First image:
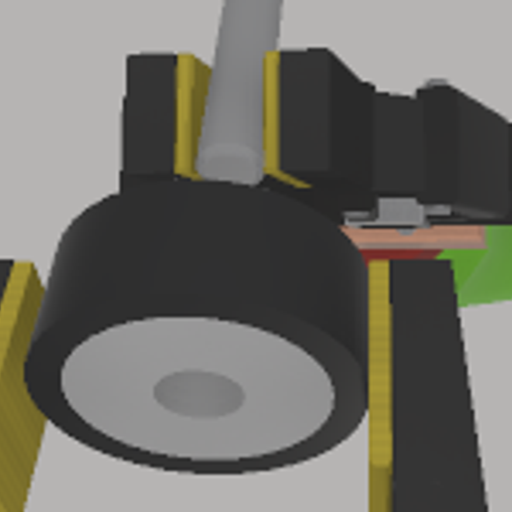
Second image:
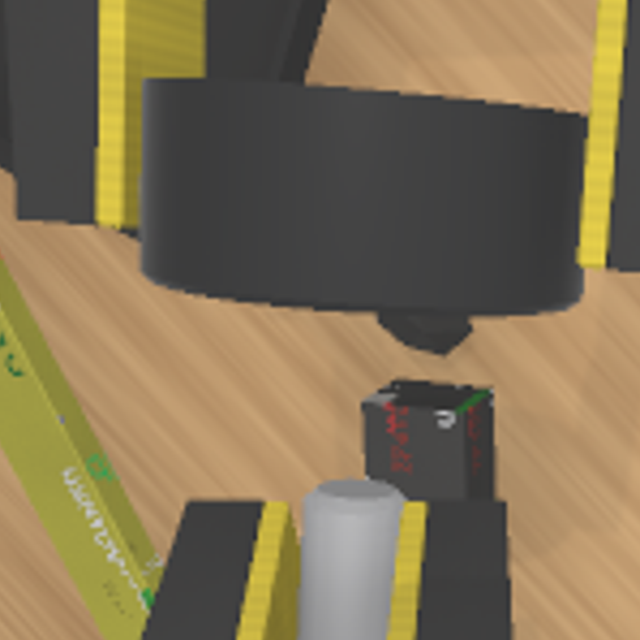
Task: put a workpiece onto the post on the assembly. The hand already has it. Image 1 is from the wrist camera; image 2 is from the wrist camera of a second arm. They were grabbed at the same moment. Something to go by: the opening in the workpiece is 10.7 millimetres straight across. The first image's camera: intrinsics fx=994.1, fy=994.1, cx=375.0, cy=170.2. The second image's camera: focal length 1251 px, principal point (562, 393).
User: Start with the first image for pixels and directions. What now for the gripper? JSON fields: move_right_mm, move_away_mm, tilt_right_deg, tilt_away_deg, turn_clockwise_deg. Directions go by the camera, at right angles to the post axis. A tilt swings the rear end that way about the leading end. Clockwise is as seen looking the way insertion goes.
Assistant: {"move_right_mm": 0.0, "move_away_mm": 0.0, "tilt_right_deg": 0, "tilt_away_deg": 0, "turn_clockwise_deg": 0}
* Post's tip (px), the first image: (229, 173)
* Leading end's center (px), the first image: (215, 280)
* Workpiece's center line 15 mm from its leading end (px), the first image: (201, 381)
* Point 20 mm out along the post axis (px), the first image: (214, 286)
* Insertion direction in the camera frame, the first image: [0.00, -0.73, 0.69]
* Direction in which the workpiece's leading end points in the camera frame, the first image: [0.00, -0.73, 0.69]
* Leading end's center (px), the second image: (366, 288)
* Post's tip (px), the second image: (356, 488)
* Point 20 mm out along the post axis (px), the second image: (367, 277)
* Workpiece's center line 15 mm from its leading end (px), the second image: (375, 122)
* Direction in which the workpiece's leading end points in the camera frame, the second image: [-0.08, 0.98, 0.17]
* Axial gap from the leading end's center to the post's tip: 19.0 mm
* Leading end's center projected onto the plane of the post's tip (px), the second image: (356, 488)
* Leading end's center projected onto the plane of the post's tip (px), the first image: (229, 173)
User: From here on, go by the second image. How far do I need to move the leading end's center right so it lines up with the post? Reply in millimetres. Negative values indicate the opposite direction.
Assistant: 0.0
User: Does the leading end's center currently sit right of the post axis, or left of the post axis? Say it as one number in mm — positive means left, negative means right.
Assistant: 0.0
